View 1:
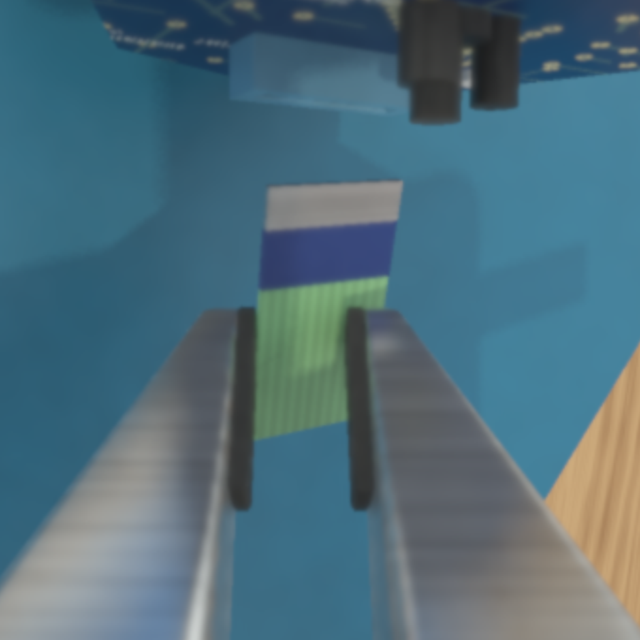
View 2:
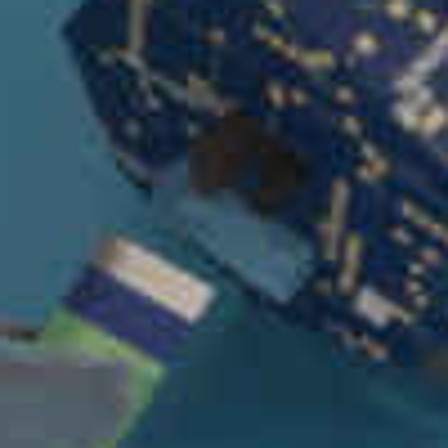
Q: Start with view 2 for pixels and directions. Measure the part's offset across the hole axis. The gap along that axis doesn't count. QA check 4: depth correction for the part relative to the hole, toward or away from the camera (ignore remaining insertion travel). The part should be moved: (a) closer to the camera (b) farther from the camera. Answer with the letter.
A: b

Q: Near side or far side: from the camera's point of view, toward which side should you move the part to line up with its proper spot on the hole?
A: Far side

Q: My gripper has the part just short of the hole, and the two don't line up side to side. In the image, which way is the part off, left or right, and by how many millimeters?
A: Left, 4 mm

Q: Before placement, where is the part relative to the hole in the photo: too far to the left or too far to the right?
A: It's too far to the left.

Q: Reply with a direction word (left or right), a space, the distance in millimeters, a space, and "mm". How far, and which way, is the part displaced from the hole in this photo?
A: left 4 mm

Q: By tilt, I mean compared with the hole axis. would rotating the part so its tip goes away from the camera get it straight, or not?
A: yes

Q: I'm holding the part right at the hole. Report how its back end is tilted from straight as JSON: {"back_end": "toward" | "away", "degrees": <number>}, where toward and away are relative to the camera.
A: {"back_end": "away", "degrees": 16}

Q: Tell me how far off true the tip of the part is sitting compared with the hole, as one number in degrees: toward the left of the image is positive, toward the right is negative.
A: 11°
